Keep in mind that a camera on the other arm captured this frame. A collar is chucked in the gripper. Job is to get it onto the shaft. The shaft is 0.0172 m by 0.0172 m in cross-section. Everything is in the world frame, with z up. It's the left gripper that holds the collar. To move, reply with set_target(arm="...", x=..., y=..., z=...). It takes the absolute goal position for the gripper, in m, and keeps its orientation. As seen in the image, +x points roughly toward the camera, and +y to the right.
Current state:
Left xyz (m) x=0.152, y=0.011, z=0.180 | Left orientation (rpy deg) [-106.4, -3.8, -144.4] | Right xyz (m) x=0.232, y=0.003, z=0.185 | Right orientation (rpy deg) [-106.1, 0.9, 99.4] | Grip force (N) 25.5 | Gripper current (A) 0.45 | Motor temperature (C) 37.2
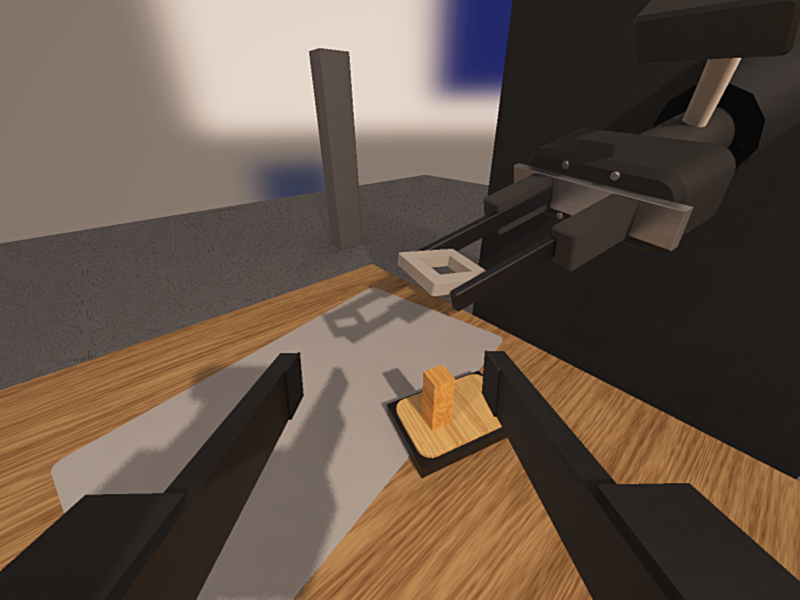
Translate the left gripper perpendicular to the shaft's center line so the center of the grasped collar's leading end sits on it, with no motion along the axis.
set_target(arm="left", x=0.144, y=0.013, z=0.180)

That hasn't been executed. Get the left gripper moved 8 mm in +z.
set_target(arm="left", x=0.152, y=0.011, z=0.188)
